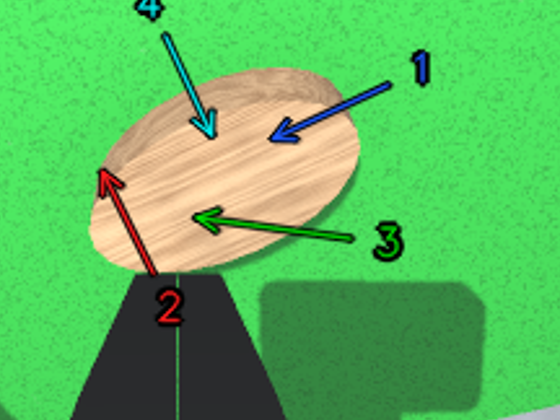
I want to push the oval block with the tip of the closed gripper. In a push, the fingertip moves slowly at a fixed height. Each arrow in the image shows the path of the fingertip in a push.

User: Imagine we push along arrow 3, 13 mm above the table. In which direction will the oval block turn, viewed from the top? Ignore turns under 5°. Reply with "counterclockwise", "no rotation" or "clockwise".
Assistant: clockwise
